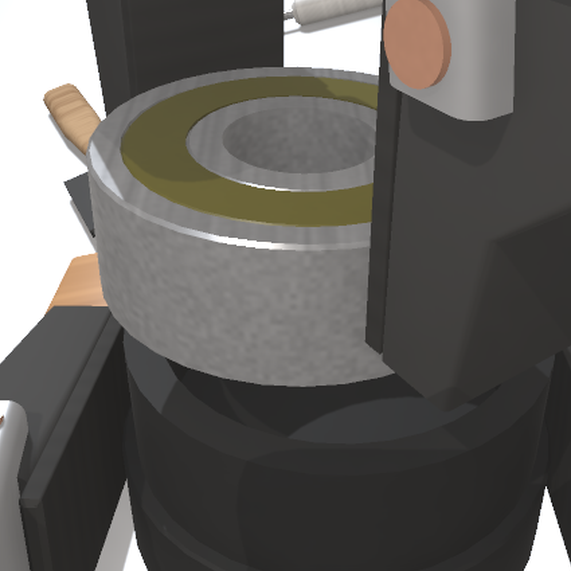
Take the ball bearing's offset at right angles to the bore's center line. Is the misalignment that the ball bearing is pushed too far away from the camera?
No
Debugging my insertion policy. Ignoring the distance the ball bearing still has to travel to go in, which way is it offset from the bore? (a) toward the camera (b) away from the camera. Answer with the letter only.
a
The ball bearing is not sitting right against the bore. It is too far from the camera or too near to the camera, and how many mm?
Too near to the camera, by 3 mm.
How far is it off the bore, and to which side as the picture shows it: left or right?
4 mm to the left
